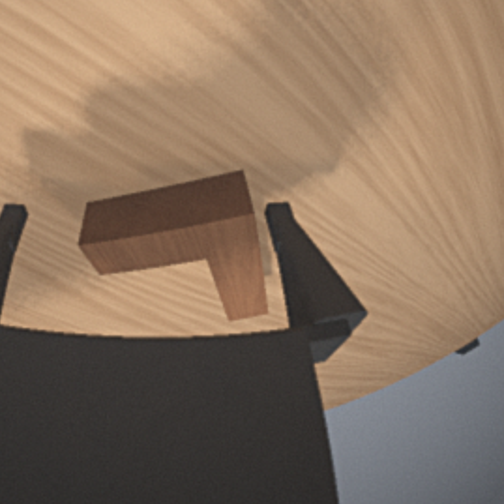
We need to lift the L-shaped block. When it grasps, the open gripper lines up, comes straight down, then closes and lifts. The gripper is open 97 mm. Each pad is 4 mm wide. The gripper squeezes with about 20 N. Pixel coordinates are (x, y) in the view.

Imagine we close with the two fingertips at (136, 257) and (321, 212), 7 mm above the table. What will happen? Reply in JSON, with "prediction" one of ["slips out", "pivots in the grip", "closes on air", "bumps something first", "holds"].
{"prediction": "holds"}
